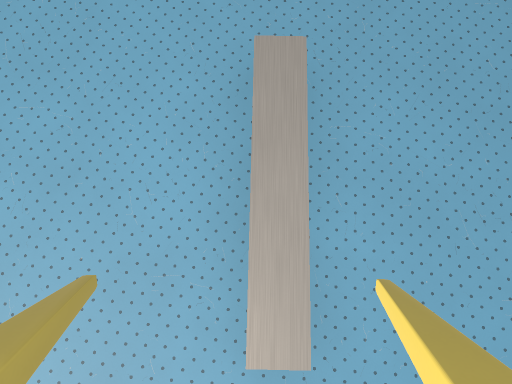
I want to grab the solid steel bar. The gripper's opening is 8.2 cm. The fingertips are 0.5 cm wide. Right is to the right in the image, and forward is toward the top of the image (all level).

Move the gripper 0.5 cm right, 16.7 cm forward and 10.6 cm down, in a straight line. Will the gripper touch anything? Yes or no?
No

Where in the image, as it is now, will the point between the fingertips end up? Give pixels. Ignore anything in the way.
[255, 30]

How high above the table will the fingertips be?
2.6 cm
